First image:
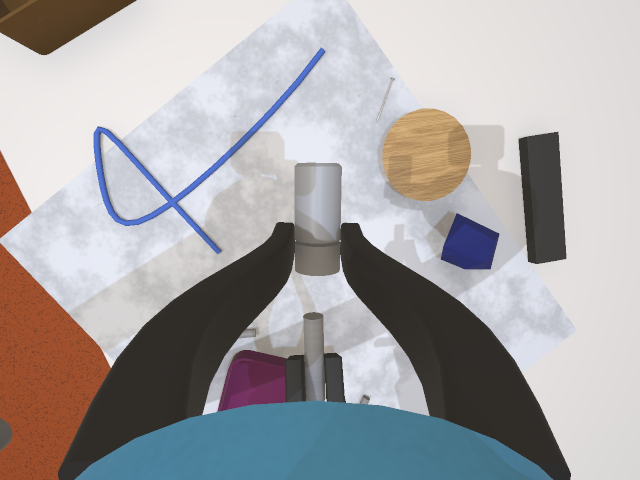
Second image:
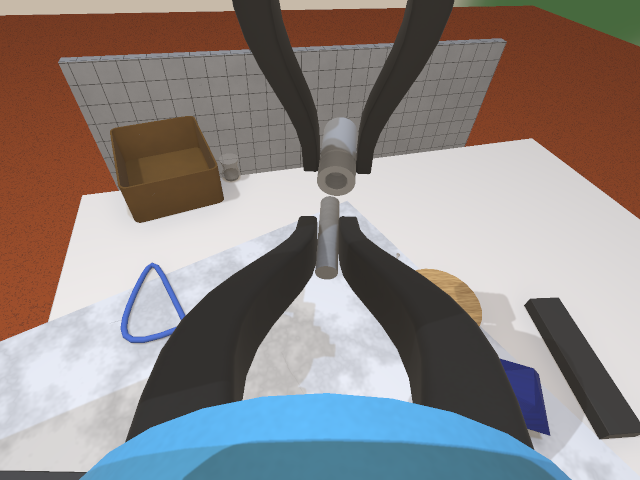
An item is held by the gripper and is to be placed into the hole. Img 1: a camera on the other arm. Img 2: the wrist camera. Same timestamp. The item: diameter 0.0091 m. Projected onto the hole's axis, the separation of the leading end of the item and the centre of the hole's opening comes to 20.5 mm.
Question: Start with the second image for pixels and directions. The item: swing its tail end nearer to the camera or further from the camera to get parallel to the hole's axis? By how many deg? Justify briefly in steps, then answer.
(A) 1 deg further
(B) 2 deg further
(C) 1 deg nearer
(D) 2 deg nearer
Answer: Leading end at (330, 203)
30 mm back along its center line: (327, 252)
If it were straight, that would be at (325, 253)
The difference has a component of 1.4 px nearer to the camera
At about 1.45 px/mm, that's 1.4 / 1.45 = 1.0 mm
Its tail end leans asin(1.0 / 30) = 2° that way, so its leading end points further from the camera
Answer: B
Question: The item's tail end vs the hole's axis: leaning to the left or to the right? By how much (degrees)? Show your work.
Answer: Leading end at (330, 203)
30 mm back along its center line: (327, 252)
If it were straight, that would be at (325, 253)
The difference has a component of 2.3 px to the right
At about 2.39 px/mm, that's 2.3 / 2.39 = 1.0 mm
Its tail end leans asin(1.0 / 30) = 2° that way, so its leading end points to the left
Answer: 2 deg right
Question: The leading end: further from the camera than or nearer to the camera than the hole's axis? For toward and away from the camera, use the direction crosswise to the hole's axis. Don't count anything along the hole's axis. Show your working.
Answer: The second image: leading end at (330, 203), hole at (336, 181)
The first image: leading end at (313, 315), hole at (317, 269)
Let g be the gap along the axis, d the offset away from the second image's camera, and s the offset to the right in the second image
s ≈ -1.9 mm
In the second image it looks 10.4 mm out along the axis: 0.65 g + 0.76 d + 0.01 s = 10.4
In the first image it looks 20.8 mm out along the axis: 0.96 g - 0.28 d - 0.02 s = 20.8
Solving: g = 20.5 mm, d = -3.8 mm
Answer: Nearer
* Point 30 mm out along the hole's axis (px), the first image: (316, 331)
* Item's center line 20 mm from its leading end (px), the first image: (314, 357)
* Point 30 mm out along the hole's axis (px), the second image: (332, 224)
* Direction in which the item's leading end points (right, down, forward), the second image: [0.06, -0.75, 0.66]
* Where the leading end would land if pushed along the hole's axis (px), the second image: (333, 175)
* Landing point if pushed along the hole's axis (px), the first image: (313, 272)
